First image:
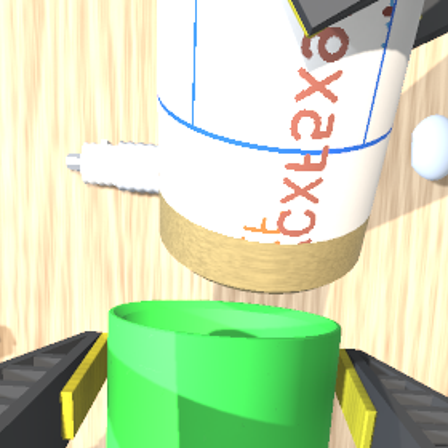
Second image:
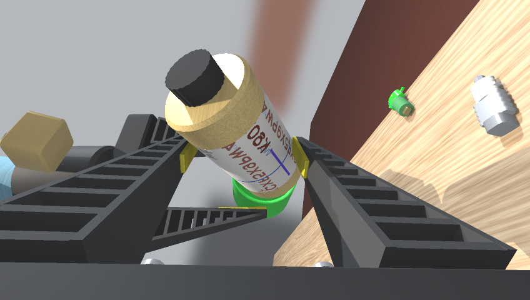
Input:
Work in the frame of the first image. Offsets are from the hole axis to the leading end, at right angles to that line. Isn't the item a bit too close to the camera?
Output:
No

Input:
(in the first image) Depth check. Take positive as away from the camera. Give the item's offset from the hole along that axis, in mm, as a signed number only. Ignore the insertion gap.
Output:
+4

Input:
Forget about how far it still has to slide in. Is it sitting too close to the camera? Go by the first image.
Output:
No

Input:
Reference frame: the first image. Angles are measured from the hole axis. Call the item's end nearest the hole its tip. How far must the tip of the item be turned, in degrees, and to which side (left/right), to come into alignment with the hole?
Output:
2 degrees, right

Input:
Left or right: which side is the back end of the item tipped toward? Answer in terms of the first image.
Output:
Right

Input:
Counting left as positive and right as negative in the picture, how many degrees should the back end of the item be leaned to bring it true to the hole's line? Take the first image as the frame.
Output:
2°

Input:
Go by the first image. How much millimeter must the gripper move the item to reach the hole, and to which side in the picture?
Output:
7 mm to the left

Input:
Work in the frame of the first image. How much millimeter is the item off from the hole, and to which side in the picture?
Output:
7 mm to the right

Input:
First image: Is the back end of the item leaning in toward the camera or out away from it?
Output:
toward

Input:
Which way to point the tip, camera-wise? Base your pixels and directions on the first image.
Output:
Toward the camera.
